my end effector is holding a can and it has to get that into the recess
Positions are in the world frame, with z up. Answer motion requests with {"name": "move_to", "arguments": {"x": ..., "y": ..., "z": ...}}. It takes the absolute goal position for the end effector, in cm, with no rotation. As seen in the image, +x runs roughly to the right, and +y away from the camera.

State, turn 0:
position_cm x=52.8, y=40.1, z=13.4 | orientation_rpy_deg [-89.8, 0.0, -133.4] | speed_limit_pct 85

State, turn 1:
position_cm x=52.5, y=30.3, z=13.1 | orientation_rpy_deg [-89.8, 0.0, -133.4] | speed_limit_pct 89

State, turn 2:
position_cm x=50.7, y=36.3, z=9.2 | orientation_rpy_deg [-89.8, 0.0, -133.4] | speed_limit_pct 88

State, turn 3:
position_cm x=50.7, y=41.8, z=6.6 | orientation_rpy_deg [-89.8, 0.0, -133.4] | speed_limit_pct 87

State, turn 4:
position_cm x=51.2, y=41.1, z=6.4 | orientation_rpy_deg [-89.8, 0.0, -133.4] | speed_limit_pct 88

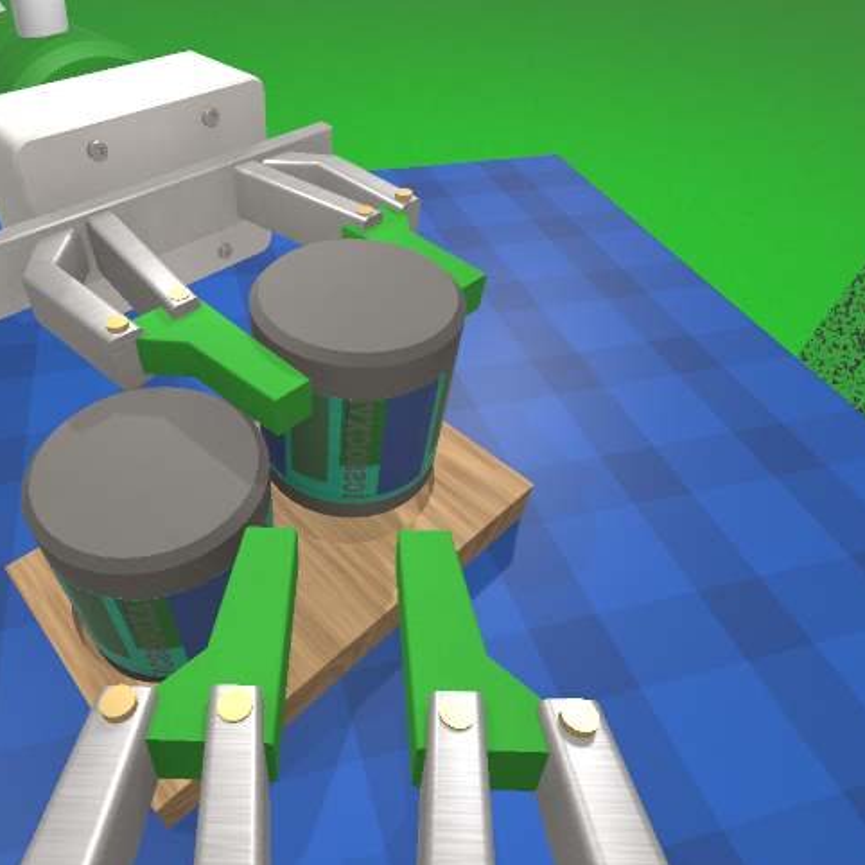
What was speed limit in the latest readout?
88%
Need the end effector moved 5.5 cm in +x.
{"name": "move_to", "arguments": {"x": 56.7, "y": 41.1, "z": 6.4}}
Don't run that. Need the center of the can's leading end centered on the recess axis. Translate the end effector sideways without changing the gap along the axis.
{"name": "move_to", "arguments": {"x": 51.1, "y": 41.1, "z": 6.4}}
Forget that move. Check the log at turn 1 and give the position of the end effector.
x=52.5, y=30.3, z=13.1
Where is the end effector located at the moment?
x=51.2, y=41.1, z=6.4
